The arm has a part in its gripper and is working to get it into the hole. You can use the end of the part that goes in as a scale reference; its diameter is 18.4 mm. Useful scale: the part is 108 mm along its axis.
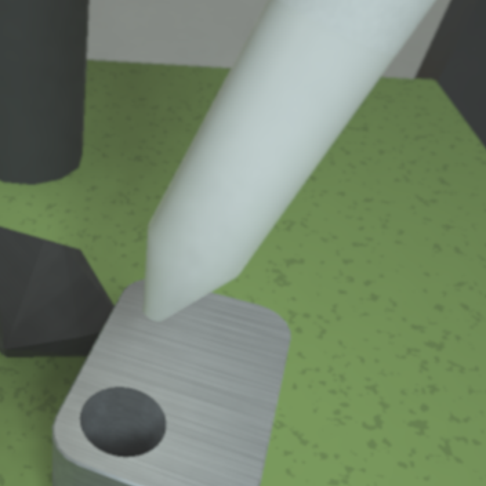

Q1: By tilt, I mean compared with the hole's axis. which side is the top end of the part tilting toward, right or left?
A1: right
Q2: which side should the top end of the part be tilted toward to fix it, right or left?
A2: left
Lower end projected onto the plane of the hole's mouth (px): [133, 421]
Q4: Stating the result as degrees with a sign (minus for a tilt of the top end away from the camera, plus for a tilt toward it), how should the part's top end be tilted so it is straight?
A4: +7°
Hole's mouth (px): [122, 420]
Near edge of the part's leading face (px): [152, 320]
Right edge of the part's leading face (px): [163, 318]
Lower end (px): [153, 313]
